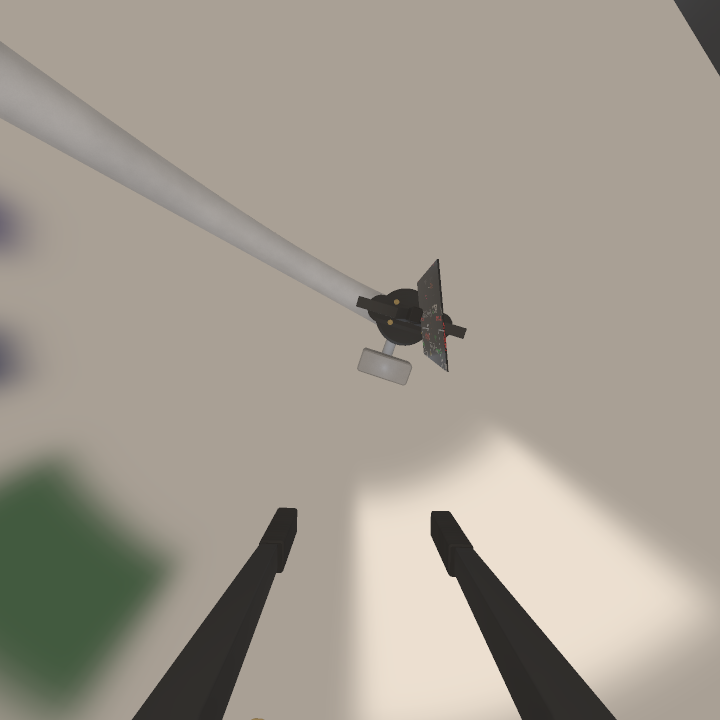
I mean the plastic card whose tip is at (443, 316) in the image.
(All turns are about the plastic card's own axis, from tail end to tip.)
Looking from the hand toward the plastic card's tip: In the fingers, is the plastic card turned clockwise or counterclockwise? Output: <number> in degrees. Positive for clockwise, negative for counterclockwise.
+23.9

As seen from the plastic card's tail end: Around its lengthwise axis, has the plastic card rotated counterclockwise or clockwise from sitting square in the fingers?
Clockwise

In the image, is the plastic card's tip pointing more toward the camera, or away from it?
Toward

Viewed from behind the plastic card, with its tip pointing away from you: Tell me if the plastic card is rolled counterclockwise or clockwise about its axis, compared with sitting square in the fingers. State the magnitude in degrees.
Clockwise, 23.9°

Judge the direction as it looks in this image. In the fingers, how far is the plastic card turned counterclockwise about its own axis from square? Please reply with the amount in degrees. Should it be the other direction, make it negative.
+23.9
